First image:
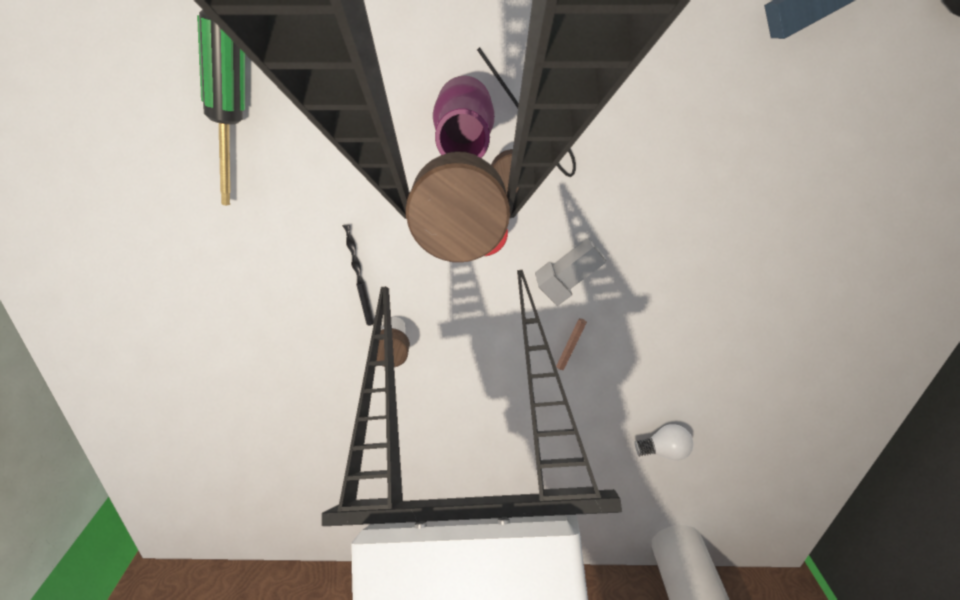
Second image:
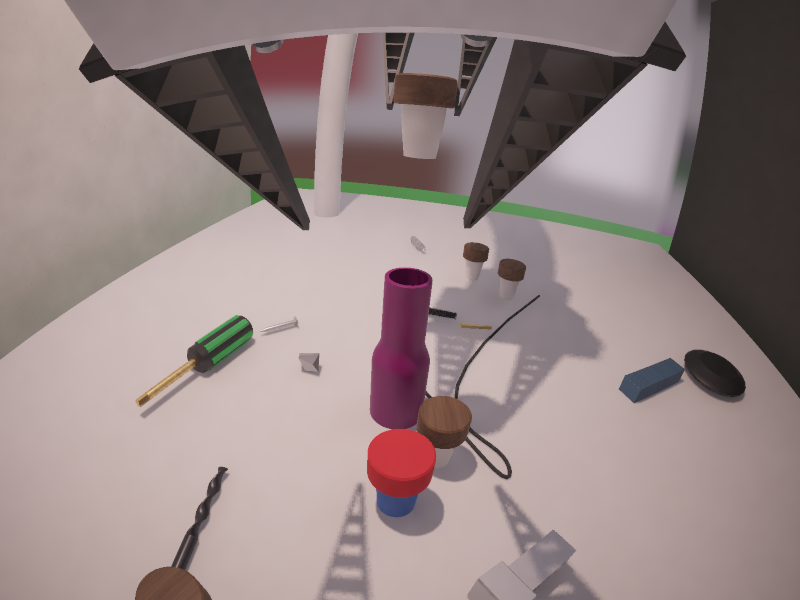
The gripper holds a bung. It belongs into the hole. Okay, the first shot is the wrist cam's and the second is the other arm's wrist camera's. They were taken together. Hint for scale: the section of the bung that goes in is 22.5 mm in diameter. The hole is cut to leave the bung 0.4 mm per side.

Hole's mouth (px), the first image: [462, 138]
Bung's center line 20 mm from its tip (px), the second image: [423, 118]
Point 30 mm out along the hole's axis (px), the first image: [461, 152]
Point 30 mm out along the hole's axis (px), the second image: [413, 227]
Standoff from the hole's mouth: 69.6 mm
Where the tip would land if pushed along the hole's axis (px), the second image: [408, 276]
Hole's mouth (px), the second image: [408, 276]
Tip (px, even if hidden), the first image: [460, 177]
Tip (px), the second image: [419, 156]
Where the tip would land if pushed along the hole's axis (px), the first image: [462, 137]
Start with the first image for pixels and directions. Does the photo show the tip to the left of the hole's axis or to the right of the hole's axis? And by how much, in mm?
Left, 0.1 mm
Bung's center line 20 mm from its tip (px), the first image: [459, 193]
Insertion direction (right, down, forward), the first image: [-0.01, -0.52, 0.86]
